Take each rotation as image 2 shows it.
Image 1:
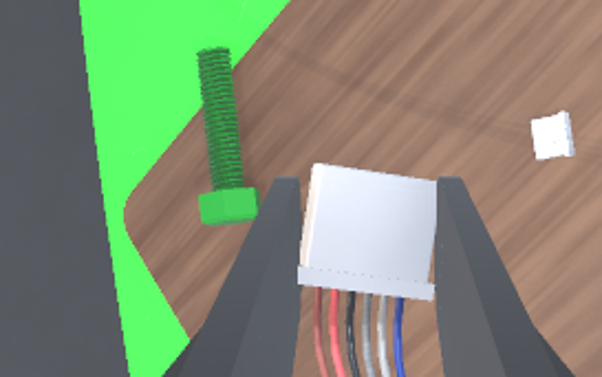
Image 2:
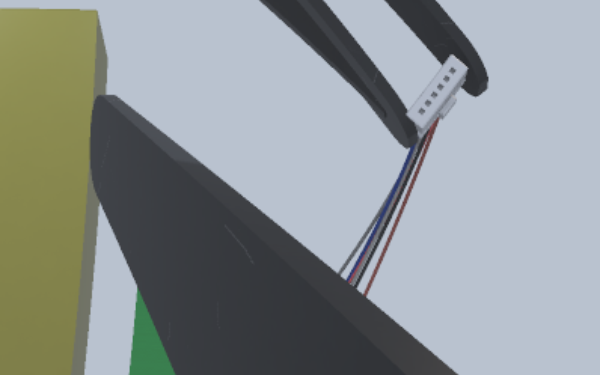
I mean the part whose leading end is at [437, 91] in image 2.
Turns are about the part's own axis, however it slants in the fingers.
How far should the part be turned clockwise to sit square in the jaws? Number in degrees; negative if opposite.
15

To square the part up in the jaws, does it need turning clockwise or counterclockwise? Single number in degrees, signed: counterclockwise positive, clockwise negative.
-15
